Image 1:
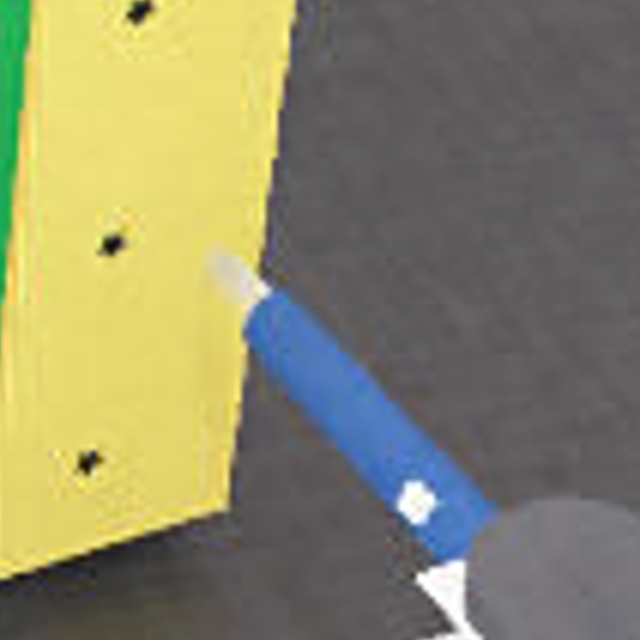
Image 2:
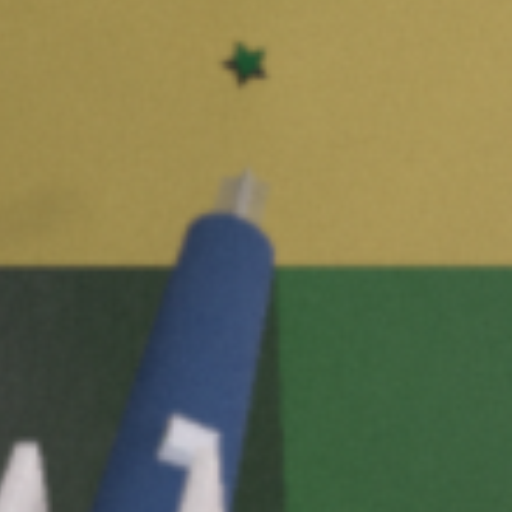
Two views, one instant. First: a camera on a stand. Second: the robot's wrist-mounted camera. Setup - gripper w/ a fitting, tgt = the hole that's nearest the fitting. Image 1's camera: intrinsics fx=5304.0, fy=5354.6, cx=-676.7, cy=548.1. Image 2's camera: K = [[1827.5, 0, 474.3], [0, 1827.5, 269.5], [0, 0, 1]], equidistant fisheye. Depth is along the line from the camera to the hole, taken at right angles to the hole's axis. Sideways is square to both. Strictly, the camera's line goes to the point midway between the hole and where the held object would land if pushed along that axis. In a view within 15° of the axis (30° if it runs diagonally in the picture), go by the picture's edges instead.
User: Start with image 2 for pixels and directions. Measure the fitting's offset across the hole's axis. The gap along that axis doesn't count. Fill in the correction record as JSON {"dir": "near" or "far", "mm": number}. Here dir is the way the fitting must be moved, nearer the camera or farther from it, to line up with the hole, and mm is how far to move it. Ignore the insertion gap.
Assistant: {"dir": "near", "mm": 7}

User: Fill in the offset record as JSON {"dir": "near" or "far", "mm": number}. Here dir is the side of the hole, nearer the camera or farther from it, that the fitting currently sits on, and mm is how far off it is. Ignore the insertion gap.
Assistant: {"dir": "far", "mm": 7}
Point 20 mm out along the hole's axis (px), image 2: (212, 170)
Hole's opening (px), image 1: (113, 244)
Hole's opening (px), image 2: (246, 64)
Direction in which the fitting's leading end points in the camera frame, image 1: [-0.40, -0.60, 0.69]
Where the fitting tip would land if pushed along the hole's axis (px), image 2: (254, 152)
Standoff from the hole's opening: 6 mm
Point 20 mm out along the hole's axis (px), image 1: (219, 362)

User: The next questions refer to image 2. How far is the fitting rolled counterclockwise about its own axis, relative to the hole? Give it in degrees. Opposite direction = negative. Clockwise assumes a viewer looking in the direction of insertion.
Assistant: -26.8

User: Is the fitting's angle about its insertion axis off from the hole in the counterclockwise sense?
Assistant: No.
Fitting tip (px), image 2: (245, 186)
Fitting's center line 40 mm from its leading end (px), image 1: (437, 503)
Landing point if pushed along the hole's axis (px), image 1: (180, 222)
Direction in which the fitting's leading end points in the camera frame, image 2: [0.00, -0.46, 0.89]
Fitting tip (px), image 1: (213, 259)
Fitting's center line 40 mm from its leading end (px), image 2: (169, 482)
